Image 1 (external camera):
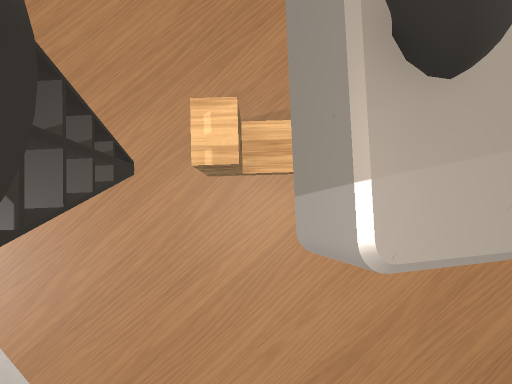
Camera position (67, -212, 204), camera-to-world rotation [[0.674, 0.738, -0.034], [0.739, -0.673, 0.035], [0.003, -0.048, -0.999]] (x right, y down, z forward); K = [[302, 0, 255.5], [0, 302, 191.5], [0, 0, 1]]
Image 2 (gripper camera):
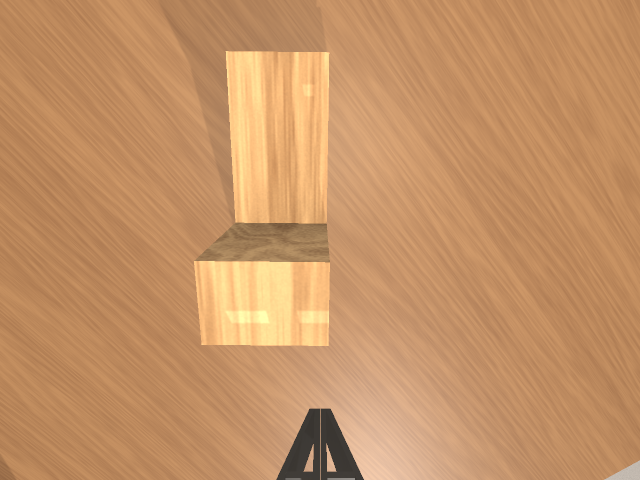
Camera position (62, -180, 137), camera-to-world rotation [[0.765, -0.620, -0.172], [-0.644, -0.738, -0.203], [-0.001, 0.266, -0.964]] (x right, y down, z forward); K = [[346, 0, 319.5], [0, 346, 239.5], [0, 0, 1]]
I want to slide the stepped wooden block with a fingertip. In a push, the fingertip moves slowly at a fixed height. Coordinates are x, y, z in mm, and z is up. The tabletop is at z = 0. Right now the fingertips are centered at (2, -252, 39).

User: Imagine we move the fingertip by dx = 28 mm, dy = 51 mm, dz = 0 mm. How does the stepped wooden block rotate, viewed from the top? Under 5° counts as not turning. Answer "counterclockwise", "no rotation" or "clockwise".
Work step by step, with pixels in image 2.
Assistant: The push goes from (320, 423) to (281, 269).
In image 2, it goes mostly up.
The center of mass is at (278, 222). Projected to the push's height, it's at (271, 235).
The push's line passes through the center of mass.
Pushing up, through the center of mass, slides it with almost no turn.
Answer: no rotation

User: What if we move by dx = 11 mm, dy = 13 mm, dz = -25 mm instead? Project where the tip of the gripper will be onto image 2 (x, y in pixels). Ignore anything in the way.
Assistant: (321, 341)

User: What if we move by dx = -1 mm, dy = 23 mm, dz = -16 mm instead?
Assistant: (278, 354)
